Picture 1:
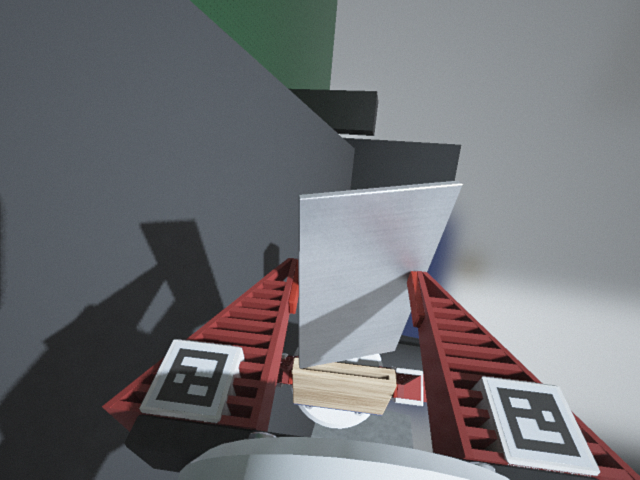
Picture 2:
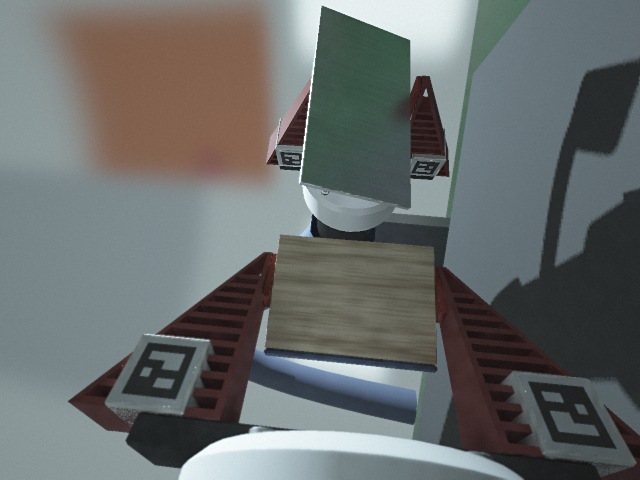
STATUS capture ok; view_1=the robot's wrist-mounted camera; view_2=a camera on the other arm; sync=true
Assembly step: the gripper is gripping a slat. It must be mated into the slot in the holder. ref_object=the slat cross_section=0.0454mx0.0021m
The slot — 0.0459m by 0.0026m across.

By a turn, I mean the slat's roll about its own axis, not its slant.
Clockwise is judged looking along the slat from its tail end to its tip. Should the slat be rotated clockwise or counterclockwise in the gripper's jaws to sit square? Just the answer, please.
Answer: clockwise
